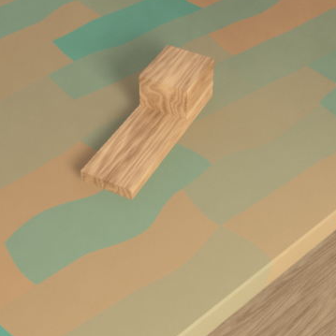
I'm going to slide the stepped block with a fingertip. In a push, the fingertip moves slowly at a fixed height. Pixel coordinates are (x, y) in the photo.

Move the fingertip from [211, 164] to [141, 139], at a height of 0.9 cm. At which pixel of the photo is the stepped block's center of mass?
[165, 104]

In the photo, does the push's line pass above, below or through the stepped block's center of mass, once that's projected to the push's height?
Below it

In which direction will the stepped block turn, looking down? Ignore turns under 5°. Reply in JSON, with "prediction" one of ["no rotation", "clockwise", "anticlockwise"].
{"prediction": "clockwise"}
